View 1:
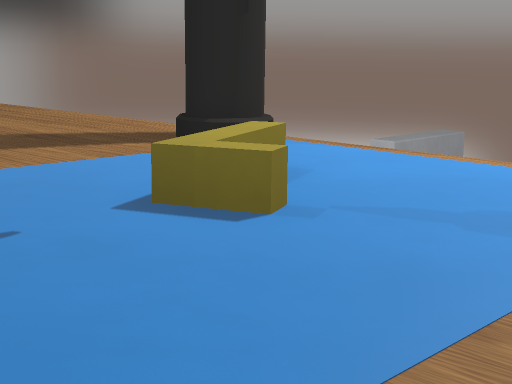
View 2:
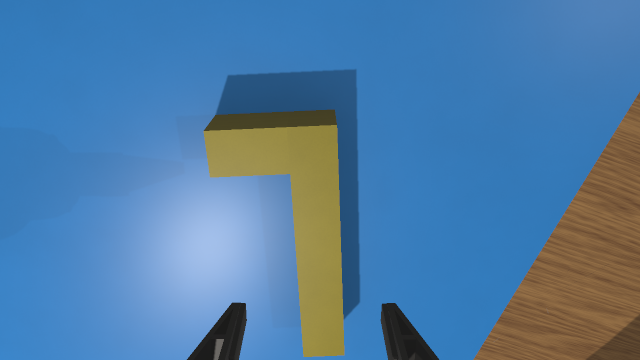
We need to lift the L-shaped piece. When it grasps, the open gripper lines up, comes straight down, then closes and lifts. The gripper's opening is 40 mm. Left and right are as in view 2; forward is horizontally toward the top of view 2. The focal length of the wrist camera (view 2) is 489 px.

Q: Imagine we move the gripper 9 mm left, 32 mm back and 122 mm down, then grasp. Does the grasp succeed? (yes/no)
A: no

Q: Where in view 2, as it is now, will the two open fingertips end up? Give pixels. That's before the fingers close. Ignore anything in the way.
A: (262, 220) and (334, 220)

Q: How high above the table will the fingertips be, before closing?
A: 16 mm

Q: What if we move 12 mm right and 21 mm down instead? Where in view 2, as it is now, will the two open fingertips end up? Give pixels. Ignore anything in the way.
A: (291, 270) and (410, 271)

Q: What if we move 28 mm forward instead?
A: (240, 227) and (385, 228)

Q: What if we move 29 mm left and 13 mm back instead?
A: (155, 346) and (285, 346)

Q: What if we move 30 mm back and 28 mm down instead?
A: (261, 328) and (367, 328)

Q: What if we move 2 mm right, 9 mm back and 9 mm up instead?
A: (251, 356) and (391, 356)

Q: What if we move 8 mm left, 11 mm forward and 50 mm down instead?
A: (239, 206) and (344, 207)

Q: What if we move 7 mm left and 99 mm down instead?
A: (259, 183) and (341, 183)
